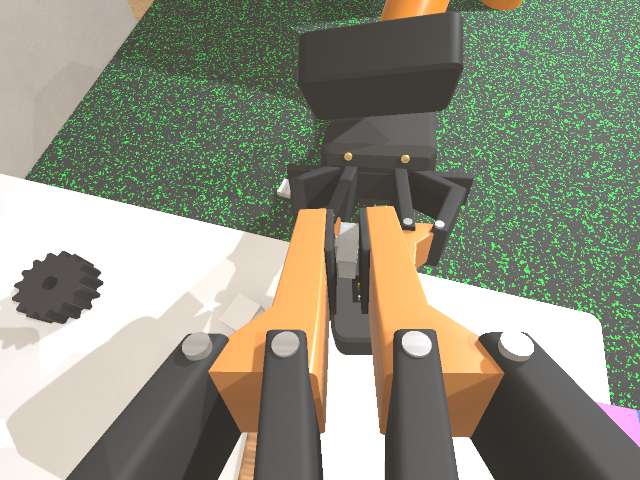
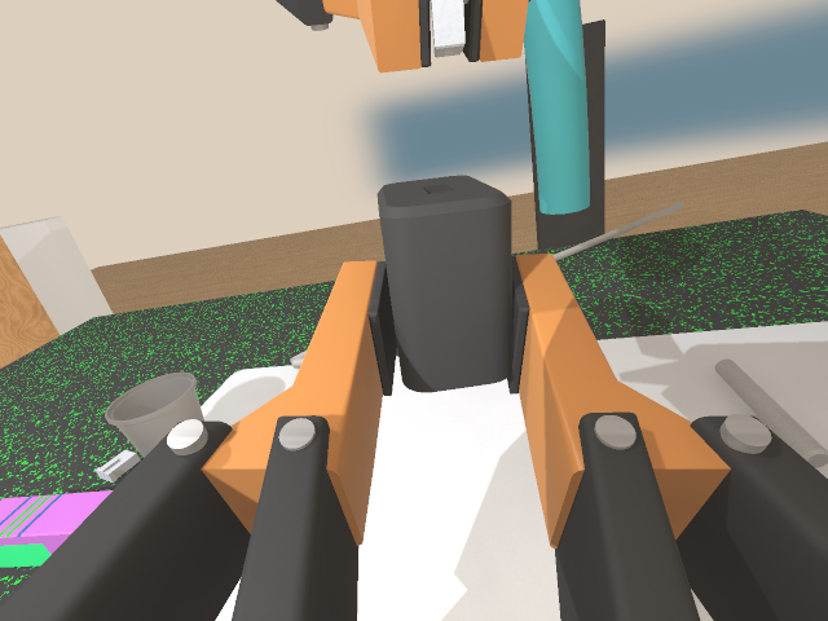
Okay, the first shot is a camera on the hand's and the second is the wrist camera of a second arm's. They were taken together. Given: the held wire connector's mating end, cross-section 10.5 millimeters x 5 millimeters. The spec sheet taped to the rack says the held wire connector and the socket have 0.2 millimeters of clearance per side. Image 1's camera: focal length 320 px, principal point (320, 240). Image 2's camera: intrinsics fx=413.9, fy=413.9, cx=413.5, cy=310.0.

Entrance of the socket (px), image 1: (359, 288)
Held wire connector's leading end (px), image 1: (348, 263)
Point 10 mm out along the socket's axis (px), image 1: (359, 279)
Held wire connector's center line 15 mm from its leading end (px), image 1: (348, 242)
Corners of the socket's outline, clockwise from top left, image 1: (351, 275), (365, 275), (366, 302), (352, 302)
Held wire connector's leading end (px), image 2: (449, 52)
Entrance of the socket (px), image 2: (438, 188)
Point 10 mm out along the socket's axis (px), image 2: (433, 134)
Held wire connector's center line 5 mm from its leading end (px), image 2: (446, 18)
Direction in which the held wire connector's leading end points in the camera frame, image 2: [0.10, 0.91, 0.41]
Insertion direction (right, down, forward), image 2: [0.10, 0.91, 0.41]
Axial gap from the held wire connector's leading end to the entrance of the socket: 23.2 mm
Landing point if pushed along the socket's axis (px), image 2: (457, 187)
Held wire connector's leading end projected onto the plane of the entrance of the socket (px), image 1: (349, 286)
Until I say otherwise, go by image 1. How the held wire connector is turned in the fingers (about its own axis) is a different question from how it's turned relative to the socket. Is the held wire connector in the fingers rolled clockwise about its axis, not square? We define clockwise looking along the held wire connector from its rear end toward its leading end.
Yes
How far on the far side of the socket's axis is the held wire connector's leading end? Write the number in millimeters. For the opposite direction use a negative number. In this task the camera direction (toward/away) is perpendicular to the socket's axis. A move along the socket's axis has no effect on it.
0.7
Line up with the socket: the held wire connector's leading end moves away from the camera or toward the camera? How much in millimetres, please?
Toward, 0.7 mm
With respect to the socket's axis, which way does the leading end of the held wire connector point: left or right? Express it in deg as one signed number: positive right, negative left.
0
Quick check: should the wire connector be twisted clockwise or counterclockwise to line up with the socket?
counterclockwise
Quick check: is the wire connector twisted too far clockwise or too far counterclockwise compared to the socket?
clockwise
